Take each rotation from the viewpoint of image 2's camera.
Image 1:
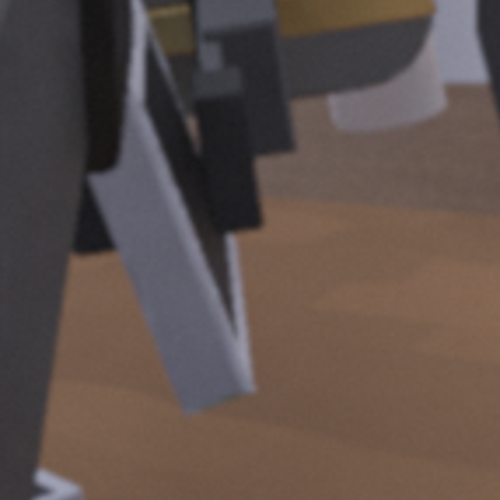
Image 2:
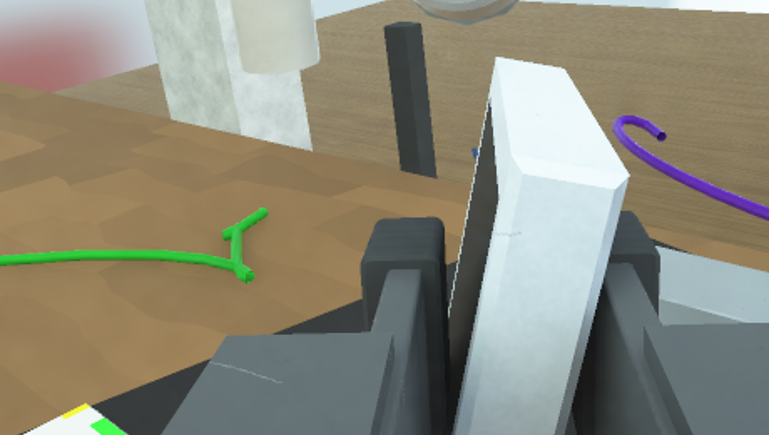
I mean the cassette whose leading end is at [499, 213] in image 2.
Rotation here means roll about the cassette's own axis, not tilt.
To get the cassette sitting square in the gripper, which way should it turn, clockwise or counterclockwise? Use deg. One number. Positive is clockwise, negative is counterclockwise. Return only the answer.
-12

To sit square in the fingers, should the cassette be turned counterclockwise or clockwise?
Counterclockwise
